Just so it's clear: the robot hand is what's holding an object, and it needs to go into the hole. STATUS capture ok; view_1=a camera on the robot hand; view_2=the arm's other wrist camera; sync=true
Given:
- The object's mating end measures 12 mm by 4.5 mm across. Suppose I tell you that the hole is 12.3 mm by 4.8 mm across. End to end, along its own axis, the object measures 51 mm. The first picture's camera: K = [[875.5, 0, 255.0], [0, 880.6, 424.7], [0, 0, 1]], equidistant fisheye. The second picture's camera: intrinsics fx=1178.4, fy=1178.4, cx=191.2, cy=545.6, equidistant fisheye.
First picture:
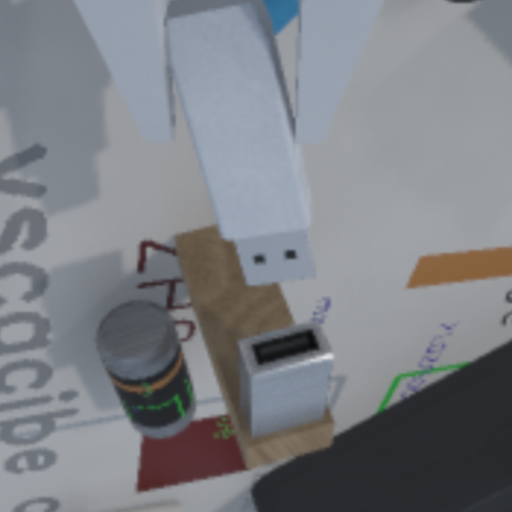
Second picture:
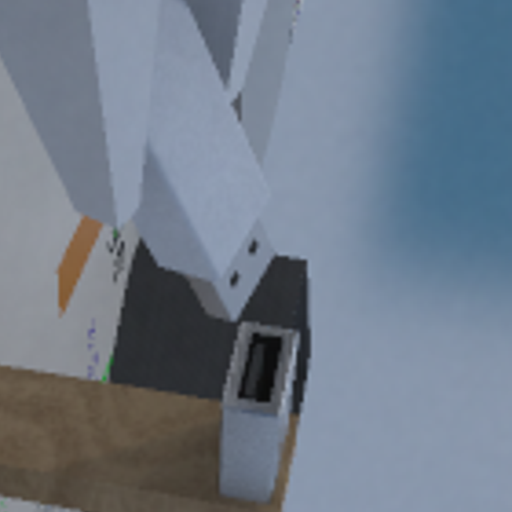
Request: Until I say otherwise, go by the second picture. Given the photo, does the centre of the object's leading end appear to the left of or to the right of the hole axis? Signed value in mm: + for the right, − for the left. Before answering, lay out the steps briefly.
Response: Tip at (241, 283), hole at (260, 367)
Gap along the axis ≈ 18.0 mm
Pushed straight in, it lands at (237, 363)
Its miss has a component of 23.4 px to the left
Scale that way ≈ 6.84 px/mm
Offset = 23.4 / 6.84 = 3.4 mm
Answer: -3.4
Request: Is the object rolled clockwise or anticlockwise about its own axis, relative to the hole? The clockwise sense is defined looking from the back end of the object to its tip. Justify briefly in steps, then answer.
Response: Across its tip, its midline runs from (220, 319) to (262, 249)
Matched to the hole, that would run from (234, 321) to (249, 248)
So it's rolled about 19° clockwise
Answer: Clockwise
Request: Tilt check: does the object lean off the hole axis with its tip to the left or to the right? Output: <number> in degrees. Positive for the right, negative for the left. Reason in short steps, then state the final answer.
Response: Tip at (241, 283)
30 mm back along its center line: (168, 137)
If it were straight, that would be at (249, 116)
The difference has a component of 79.7 px to the left
At about 8.76 px/mm, that's 79.7 / 8.76 = 9.1 mm
Its back end leans asin(9.1 / 30) = 18° that way, so its tip points to the right
Answer: 18
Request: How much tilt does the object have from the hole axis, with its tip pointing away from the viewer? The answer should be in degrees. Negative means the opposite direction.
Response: 6
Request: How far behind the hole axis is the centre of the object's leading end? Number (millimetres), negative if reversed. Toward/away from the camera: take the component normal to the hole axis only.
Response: 0.4
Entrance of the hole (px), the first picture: (285, 346)
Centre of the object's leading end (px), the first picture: (281, 274)
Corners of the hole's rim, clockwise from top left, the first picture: (250, 344), (312, 328), (320, 349), (258, 365)
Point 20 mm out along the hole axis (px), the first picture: (288, 282)
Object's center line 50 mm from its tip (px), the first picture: (211, 7)
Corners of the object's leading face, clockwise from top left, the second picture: (247, 245), (276, 253), (235, 323), (206, 315)
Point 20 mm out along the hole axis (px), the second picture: (267, 277)
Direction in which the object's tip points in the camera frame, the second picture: [0.31, 0.38, 0.87]
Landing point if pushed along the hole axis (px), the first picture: (279, 332)
